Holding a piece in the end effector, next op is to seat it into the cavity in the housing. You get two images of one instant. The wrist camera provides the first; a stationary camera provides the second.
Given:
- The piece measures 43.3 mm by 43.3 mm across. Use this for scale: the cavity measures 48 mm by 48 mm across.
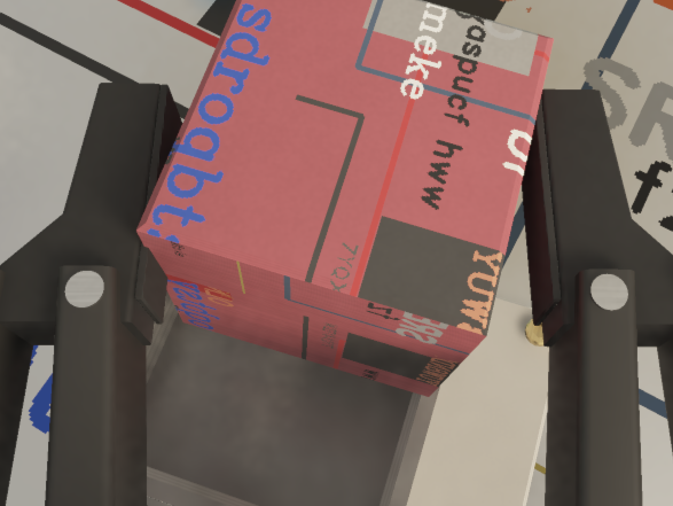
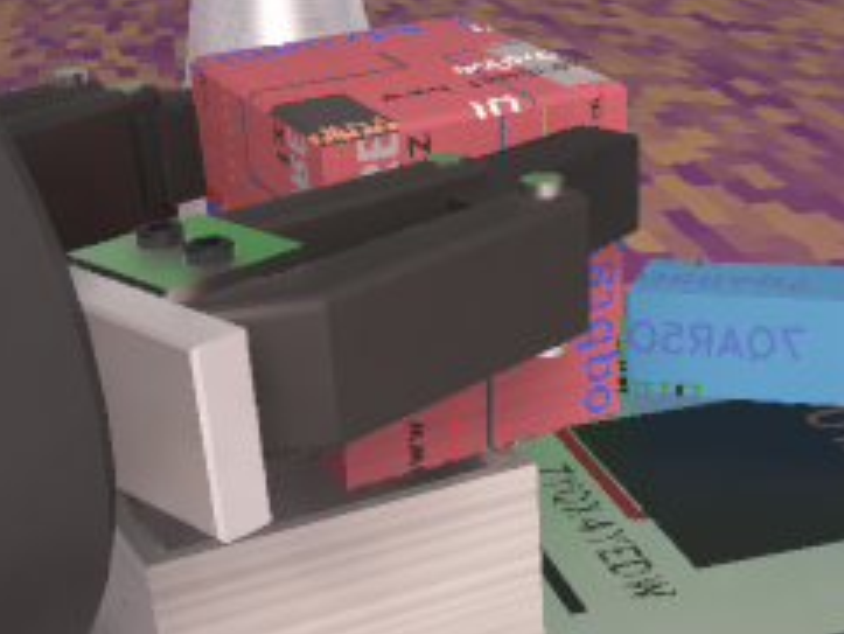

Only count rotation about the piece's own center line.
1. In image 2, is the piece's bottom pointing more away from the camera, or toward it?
Away
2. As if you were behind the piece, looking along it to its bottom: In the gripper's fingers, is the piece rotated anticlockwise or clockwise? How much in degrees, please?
15.9° clockwise
